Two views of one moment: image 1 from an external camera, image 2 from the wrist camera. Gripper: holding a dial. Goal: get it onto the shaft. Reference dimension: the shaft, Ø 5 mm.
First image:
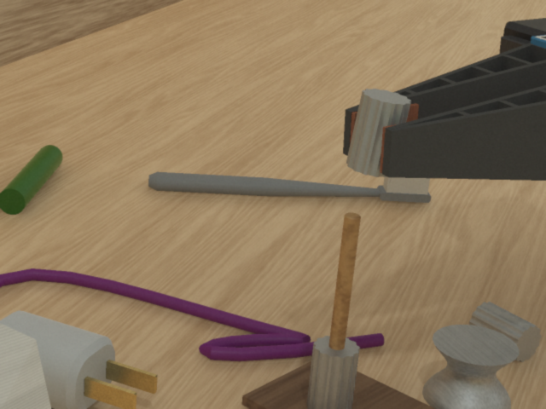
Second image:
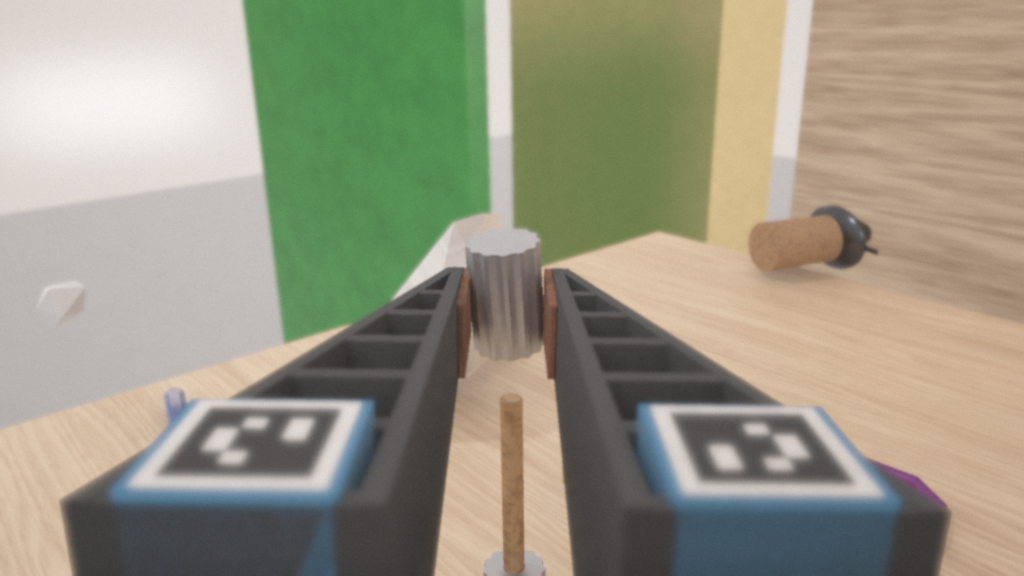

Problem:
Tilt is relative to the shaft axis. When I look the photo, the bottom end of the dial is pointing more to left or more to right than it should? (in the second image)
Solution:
right
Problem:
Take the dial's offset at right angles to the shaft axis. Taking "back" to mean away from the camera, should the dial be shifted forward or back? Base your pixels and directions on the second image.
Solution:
back
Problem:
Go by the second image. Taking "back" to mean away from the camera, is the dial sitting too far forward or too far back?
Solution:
too far forward
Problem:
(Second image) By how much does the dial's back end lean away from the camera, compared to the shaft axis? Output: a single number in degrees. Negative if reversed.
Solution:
-5
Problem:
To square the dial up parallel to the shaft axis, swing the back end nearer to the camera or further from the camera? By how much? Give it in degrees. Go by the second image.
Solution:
further, 5 degrees
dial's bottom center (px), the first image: (370, 168)
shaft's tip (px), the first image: (352, 215)
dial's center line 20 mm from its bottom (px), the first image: (384, 104)
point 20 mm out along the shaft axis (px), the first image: (360, 152)
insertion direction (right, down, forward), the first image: [-0.09, 0.93, 0.35]
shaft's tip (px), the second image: (511, 397)
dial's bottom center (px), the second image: (509, 343)
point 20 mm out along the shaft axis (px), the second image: (509, 311)
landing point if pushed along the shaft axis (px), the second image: (510, 406)
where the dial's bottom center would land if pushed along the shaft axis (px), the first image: (364, 213)
